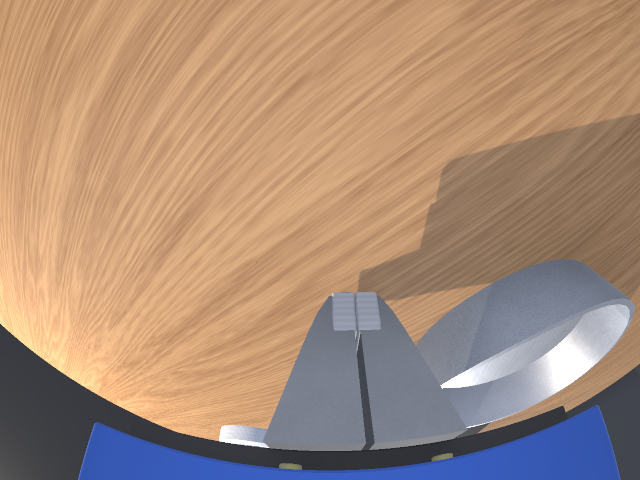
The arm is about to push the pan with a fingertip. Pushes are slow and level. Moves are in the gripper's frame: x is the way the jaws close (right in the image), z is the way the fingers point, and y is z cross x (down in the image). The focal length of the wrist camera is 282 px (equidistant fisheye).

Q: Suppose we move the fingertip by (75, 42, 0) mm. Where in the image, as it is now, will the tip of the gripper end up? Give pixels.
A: (485, 347)

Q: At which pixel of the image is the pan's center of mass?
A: (509, 361)

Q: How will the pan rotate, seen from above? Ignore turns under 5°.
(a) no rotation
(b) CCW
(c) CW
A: a
